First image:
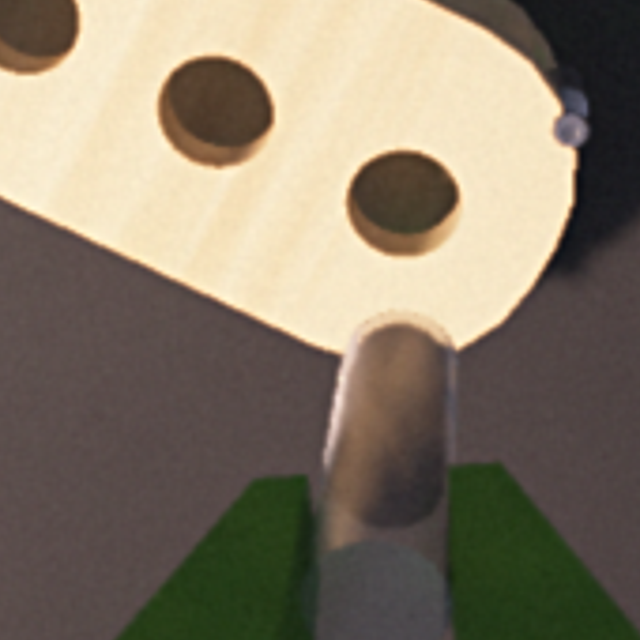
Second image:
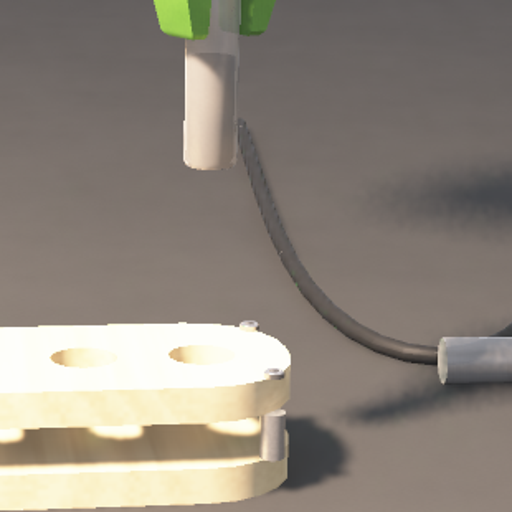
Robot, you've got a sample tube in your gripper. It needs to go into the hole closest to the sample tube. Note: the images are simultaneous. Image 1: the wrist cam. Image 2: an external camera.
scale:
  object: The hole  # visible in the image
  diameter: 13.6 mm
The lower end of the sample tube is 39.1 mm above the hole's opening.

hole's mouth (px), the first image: (403, 204)
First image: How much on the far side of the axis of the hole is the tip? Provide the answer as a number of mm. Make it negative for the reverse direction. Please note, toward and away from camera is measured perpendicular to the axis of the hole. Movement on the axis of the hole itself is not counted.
-0.2
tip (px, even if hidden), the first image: (401, 357)
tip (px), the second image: (210, 164)
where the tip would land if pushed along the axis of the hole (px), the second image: (207, 353)
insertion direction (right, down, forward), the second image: [-0.01, 0.94, 0.33]
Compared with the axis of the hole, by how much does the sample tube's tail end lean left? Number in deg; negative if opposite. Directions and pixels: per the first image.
0
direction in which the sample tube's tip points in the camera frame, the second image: [-0.01, 0.94, 0.33]
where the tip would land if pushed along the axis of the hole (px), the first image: (416, 204)
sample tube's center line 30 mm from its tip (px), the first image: (382, 543)
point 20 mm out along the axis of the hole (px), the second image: (203, 259)
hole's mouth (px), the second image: (201, 354)
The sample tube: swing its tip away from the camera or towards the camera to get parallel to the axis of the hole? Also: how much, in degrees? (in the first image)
0°
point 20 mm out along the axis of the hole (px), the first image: (395, 274)
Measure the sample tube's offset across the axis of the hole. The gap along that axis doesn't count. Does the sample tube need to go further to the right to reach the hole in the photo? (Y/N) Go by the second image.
N
